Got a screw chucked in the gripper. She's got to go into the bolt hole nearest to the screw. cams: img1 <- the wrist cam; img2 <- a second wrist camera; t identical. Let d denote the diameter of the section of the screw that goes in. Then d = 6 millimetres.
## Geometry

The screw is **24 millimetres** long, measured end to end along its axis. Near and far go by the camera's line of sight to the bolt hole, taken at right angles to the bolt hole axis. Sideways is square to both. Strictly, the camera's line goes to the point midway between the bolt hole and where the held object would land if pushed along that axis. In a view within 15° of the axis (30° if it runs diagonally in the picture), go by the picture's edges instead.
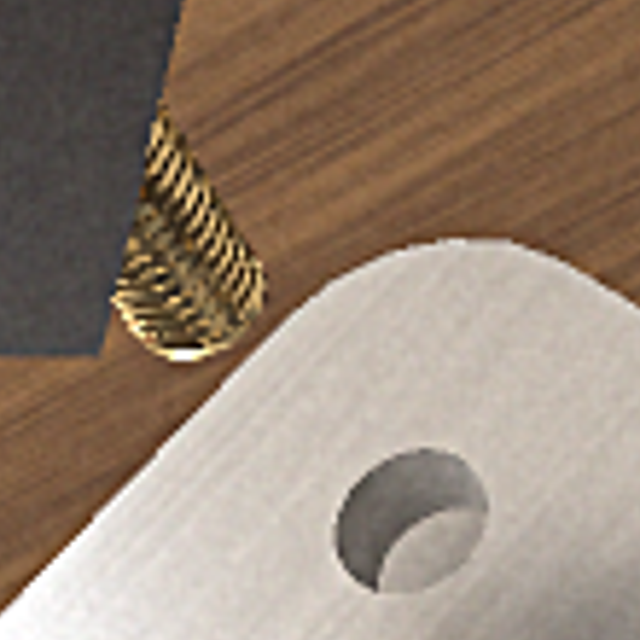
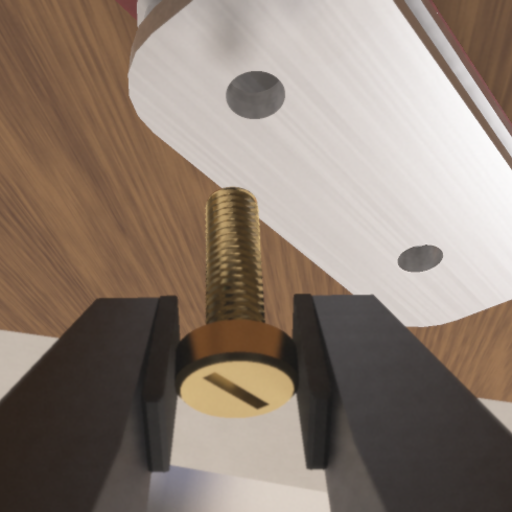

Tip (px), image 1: (201, 303)
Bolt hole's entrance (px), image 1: (410, 520)
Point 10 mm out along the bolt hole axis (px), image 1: (322, 395)
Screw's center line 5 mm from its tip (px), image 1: (155, 231)
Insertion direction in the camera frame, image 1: [0.41, 0.65, 0.63]
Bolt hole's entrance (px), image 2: (255, 95)
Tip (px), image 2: (232, 204)
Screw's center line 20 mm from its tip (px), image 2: (236, 355)
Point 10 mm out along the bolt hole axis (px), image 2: (258, 154)
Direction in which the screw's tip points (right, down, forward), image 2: [-0.03, -0.79, 0.62]
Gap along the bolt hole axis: 1.43 cm
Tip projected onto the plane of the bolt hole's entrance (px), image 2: (231, 118)
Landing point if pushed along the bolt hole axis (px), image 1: (333, 483)
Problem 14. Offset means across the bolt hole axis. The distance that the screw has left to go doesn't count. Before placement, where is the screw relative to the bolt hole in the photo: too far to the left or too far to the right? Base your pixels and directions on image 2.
It's too far to the left.
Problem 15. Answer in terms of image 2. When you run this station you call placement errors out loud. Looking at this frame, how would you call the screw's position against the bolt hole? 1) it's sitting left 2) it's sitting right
1
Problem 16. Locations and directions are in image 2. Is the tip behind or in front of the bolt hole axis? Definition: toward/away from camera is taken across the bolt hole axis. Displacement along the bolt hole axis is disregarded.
Behind
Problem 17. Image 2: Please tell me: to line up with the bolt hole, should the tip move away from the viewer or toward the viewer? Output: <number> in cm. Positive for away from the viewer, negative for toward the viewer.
-0.34
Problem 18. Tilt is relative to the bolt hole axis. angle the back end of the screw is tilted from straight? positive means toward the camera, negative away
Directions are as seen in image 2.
+3°
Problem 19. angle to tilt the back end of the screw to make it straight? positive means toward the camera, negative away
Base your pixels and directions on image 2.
-3°
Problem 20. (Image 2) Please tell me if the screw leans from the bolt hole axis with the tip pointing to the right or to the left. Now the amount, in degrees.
Left, 1°
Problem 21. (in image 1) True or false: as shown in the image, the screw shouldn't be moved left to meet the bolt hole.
True
